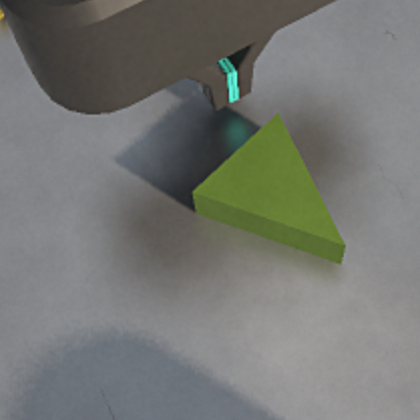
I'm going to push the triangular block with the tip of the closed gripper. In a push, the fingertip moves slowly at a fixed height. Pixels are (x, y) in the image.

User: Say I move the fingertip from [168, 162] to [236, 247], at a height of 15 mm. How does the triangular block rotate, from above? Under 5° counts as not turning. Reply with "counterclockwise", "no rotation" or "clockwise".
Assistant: counterclockwise
